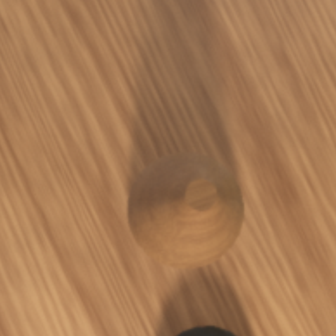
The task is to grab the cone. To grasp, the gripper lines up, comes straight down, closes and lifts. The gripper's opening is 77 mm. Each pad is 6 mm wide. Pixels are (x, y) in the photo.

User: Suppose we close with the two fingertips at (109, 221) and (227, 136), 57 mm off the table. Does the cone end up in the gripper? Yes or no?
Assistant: No
